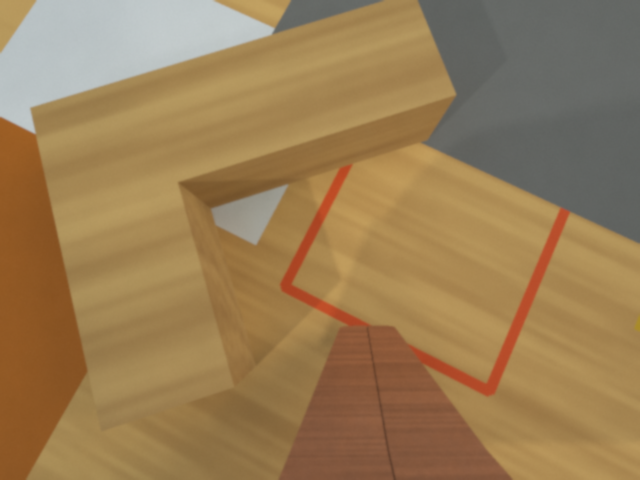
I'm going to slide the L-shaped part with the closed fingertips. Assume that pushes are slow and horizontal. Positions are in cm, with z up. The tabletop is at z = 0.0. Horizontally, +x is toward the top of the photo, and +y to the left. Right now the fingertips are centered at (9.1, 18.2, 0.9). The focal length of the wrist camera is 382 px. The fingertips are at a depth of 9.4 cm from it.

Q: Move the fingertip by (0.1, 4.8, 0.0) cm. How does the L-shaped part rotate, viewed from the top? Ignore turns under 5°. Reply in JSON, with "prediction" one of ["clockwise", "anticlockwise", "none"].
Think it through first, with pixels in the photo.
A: The push goes from (366, 331) to (171, 325).
In the photo, it goes mostly left.
The center of mass is at (225, 180). Projected to the push's height, it's at (228, 184).
The push's line passes below the center of mass.
Pushing left, below the center of mass, turns it clockwise.
Answer: {"prediction": "clockwise"}

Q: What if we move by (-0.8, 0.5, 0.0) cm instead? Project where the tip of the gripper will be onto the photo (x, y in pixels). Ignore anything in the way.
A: (345, 364)

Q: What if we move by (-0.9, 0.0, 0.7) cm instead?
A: (370, 376)

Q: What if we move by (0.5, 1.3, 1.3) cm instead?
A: (312, 314)
